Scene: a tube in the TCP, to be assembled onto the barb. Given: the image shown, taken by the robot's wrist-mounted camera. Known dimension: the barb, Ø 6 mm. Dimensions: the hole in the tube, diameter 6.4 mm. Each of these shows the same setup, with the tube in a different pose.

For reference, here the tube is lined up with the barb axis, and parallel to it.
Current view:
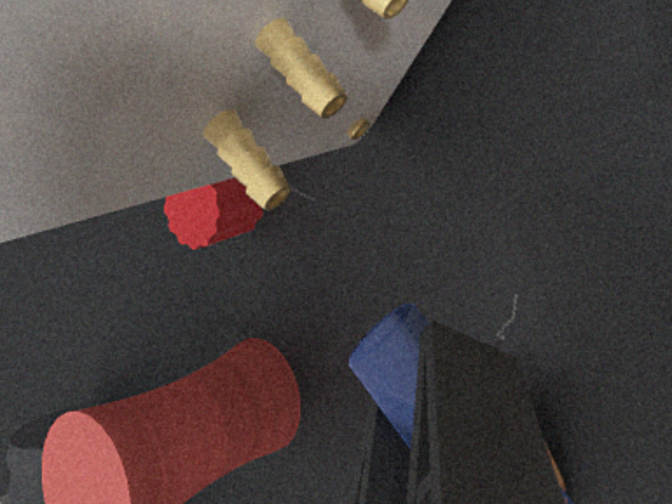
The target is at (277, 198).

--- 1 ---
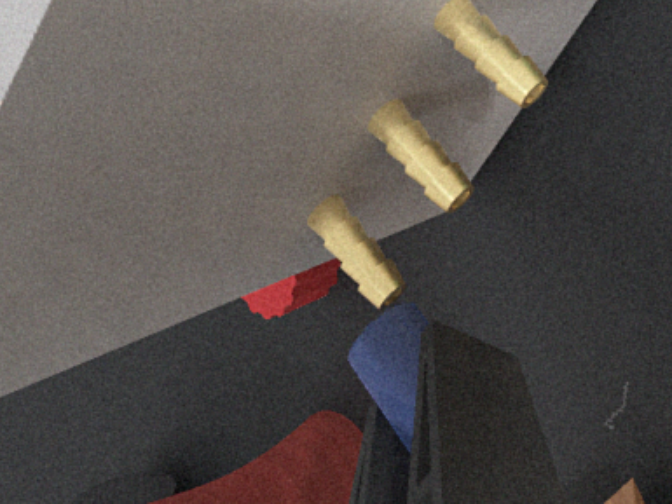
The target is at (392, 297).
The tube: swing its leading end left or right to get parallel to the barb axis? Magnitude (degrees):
2 degrees left

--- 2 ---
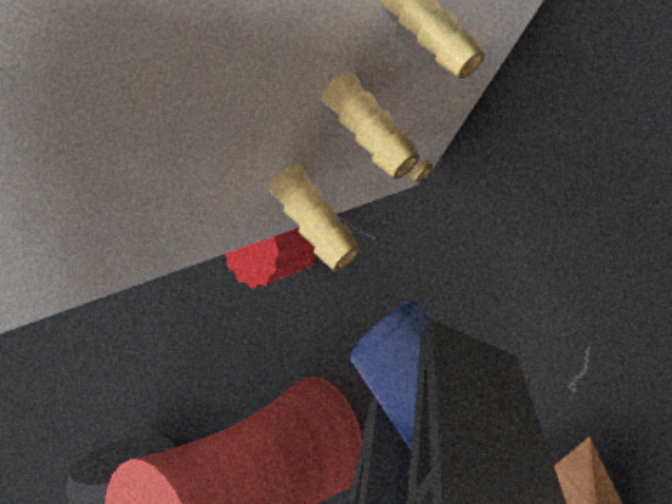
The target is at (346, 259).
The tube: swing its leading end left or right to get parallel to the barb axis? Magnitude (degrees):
2 degrees left

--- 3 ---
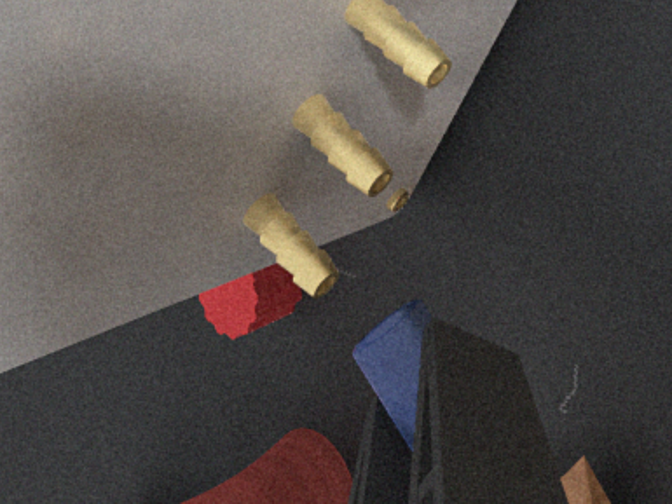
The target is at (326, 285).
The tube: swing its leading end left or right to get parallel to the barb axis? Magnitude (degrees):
9 degrees left

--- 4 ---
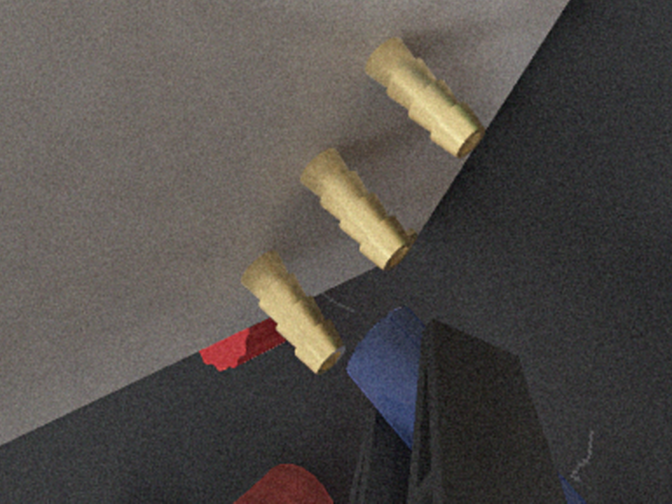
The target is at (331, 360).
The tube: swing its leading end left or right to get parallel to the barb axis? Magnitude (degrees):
2 degrees right

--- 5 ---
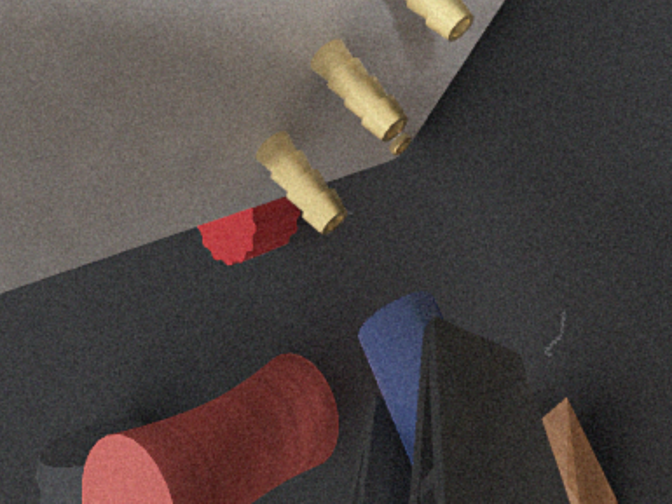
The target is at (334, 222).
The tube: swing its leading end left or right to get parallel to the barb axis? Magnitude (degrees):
14 degrees left

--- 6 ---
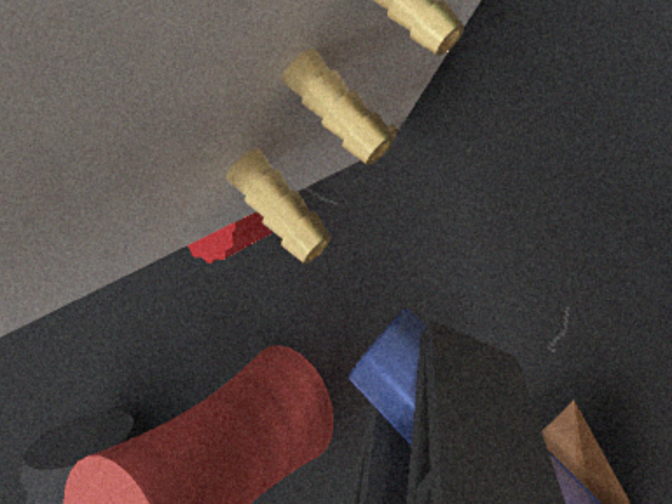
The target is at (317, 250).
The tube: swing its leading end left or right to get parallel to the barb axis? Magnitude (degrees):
4 degrees right

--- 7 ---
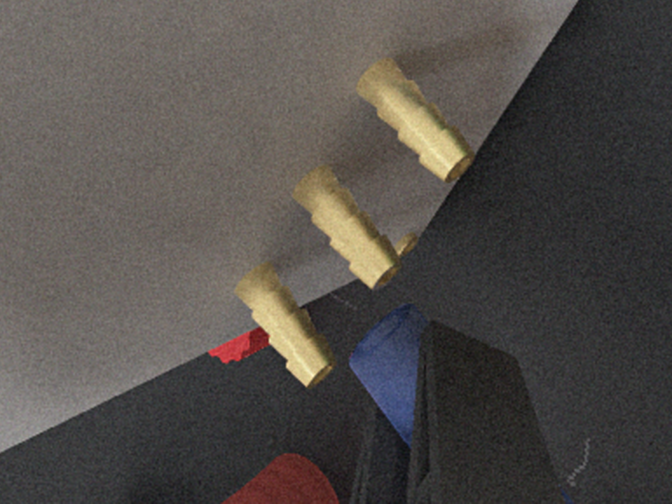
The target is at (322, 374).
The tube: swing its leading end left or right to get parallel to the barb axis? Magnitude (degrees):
0 degrees
